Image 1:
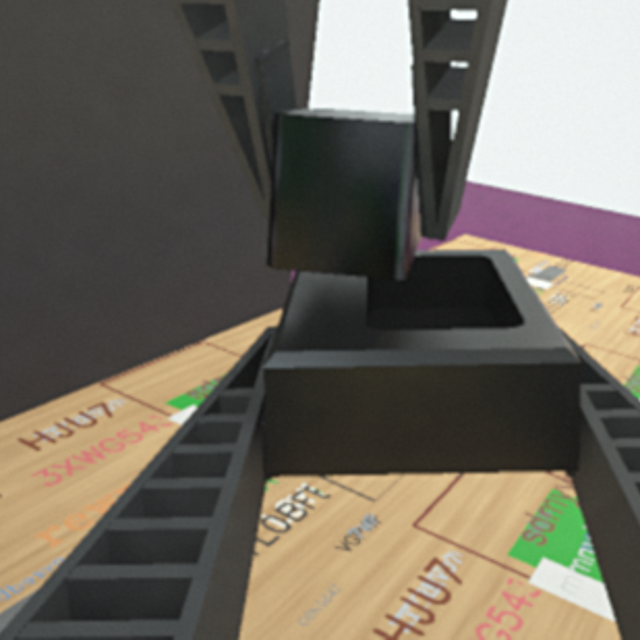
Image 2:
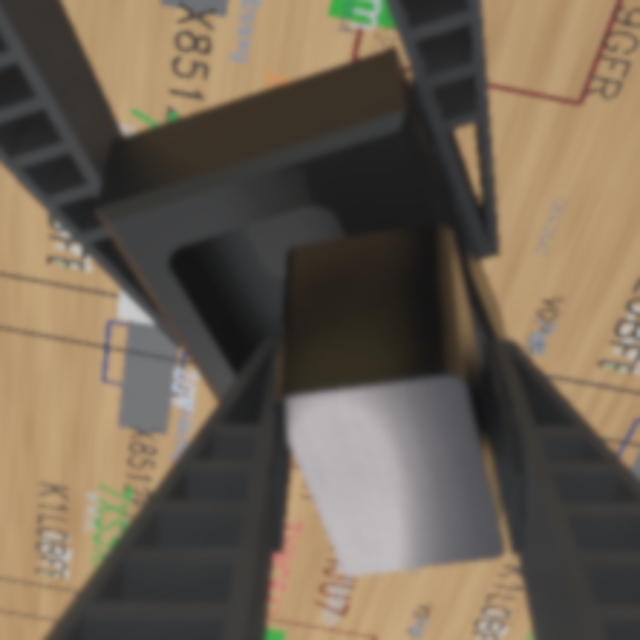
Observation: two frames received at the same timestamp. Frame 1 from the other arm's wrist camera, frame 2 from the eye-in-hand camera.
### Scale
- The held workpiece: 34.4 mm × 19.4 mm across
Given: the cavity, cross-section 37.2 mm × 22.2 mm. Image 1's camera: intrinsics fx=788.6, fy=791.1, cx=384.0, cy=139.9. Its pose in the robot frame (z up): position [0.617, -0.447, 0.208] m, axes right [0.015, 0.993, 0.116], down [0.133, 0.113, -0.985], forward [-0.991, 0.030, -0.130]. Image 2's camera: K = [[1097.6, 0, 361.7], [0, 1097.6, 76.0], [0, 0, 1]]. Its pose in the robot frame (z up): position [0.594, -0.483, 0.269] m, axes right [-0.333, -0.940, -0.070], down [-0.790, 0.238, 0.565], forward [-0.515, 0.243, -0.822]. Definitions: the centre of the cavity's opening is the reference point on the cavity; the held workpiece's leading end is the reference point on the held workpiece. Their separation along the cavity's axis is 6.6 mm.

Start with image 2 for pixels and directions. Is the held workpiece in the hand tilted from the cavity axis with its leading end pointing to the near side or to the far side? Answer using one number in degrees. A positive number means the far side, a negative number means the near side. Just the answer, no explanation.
-5
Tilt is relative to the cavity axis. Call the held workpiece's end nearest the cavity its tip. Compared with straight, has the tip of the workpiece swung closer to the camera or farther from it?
closer
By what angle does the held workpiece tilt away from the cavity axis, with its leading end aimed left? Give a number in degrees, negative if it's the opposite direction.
-3
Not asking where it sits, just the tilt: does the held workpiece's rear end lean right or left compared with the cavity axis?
Left
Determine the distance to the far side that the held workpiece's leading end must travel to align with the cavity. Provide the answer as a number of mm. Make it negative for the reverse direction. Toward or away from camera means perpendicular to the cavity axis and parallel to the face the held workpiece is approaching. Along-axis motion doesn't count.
5.2
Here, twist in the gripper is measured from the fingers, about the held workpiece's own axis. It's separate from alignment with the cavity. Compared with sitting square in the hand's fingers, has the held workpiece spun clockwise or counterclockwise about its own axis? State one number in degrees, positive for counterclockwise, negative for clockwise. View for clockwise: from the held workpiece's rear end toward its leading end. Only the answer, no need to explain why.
13
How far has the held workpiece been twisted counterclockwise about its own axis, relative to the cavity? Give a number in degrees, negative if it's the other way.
-8
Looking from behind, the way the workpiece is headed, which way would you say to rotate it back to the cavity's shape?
Counterclockwise.
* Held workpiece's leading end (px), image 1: (353, 249)
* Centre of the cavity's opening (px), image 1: (436, 286)
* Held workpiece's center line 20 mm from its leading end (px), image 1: (361, 121)
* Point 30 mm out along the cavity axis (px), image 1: (436, 97)
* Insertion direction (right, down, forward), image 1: [0.01, 0.99, 0.13]
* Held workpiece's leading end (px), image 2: (393, 331)
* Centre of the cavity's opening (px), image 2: (297, 328)
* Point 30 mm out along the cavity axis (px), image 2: (298, 531)
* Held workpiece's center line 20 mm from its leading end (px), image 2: (398, 476)
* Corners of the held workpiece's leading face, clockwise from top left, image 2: (282, 246), (448, 221), (490, 405), (346, 424)
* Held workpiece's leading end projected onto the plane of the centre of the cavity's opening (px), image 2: (389, 294)
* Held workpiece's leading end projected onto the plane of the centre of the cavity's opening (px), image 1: (353, 290)
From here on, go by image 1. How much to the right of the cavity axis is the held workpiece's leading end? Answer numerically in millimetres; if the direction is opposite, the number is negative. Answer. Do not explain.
-13.1
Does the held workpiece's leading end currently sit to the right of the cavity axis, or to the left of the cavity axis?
Left
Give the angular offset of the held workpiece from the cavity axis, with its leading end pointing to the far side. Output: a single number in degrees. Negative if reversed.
-4
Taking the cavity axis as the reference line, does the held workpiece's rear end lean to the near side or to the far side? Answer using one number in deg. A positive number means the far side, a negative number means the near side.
4
